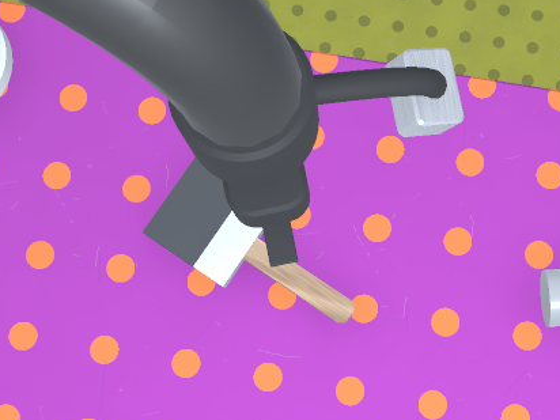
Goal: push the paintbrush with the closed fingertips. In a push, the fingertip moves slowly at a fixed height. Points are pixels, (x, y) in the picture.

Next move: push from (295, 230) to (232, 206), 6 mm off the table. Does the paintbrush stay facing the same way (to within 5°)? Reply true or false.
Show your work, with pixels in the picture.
In the picture, it goes mostly left.
The center of mass is at (238, 240).
The push's line passes above the center of mass.
Pushing left, above the center of mass, turns it counterclockwise.
Answer: false
